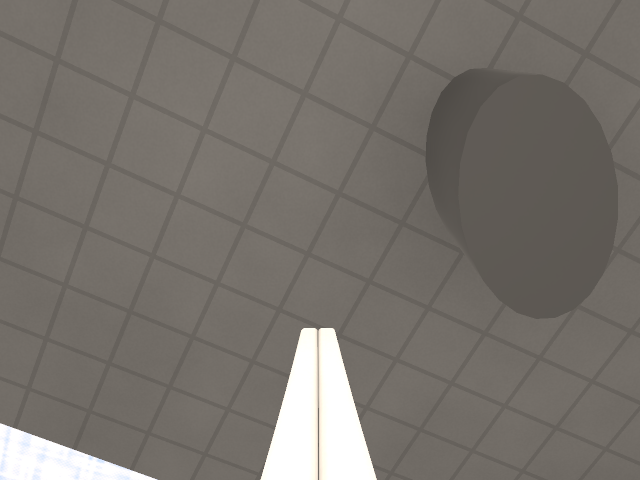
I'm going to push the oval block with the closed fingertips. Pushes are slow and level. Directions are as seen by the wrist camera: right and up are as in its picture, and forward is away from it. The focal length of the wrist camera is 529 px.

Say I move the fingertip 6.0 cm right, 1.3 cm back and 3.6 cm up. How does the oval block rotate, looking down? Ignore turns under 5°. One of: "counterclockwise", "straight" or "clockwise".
counterclockwise

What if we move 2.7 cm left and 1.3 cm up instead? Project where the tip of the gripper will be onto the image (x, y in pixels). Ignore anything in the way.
[221, 297]

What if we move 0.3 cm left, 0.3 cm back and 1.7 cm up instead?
[307, 280]
